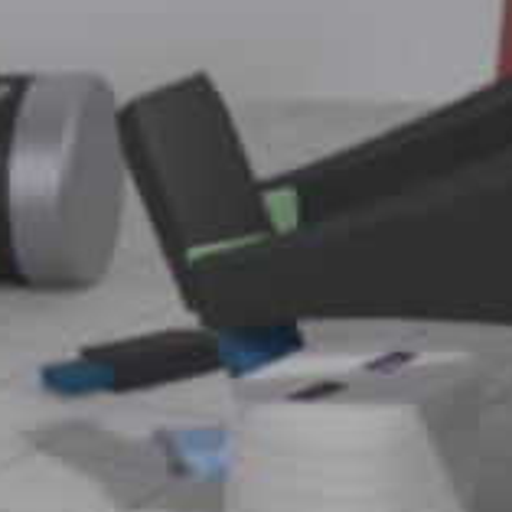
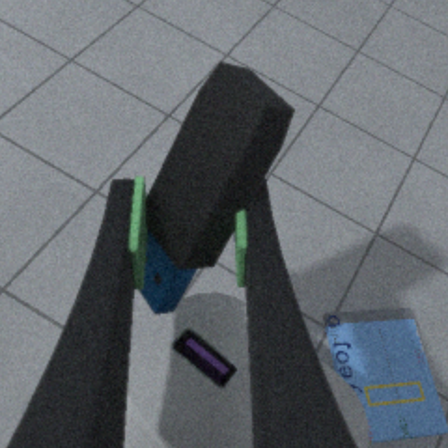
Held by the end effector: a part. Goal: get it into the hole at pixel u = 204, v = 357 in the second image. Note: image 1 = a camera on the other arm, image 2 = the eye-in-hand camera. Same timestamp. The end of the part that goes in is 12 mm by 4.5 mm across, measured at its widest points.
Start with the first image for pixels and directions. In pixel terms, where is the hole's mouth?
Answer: (317, 392)
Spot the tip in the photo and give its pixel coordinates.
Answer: (268, 364)
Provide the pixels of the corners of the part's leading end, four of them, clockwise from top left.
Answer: (229, 382), (242, 376), (308, 347), (294, 353)
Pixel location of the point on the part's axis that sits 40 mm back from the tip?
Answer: (169, 119)
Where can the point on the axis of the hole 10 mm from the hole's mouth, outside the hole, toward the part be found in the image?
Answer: (321, 331)
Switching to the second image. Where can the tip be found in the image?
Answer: (148, 291)
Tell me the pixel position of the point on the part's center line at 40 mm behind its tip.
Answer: (245, 108)
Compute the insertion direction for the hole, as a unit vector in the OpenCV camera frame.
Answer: [-0.24, 0.59, 0.77]
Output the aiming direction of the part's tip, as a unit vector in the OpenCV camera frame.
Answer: [-0.46, 0.80, 0.39]
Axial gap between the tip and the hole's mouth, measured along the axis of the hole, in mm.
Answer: 8.0 mm
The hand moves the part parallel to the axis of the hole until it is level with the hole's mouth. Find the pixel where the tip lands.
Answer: (145, 310)
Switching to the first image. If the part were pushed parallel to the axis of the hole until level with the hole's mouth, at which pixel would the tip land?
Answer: (266, 415)
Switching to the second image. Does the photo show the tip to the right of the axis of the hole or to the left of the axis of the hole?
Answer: left
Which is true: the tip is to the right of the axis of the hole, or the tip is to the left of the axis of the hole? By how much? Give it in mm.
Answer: left, 13.5 mm
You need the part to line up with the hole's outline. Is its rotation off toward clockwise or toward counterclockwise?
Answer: It's off toward clockwise.
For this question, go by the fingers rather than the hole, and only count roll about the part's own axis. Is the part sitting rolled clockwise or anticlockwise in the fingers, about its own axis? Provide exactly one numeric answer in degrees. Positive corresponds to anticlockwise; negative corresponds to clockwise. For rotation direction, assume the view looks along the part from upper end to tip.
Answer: 34
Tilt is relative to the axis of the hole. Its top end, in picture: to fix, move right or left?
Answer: left
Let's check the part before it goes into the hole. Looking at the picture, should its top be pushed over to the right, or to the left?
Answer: Left
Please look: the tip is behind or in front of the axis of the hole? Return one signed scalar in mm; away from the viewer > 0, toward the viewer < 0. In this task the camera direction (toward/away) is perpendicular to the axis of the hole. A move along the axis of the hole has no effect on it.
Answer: 6.2
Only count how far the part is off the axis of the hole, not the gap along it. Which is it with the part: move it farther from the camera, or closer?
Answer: Move it closer to the camera, 6.2 mm.
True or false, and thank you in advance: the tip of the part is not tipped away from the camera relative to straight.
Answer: True
